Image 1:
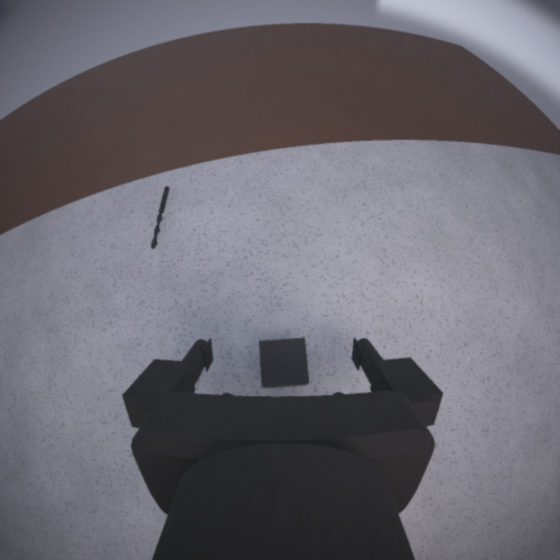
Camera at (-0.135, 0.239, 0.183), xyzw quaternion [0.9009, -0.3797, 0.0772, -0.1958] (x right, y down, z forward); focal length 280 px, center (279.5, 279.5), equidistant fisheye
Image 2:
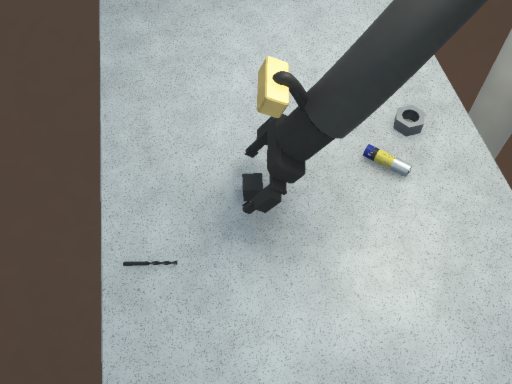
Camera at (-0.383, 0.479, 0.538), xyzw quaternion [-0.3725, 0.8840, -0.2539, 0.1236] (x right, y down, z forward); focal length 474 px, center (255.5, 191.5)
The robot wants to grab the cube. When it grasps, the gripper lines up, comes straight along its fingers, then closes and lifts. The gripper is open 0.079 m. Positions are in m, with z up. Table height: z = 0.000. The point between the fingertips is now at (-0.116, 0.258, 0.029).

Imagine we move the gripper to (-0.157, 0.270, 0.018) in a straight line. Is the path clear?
No
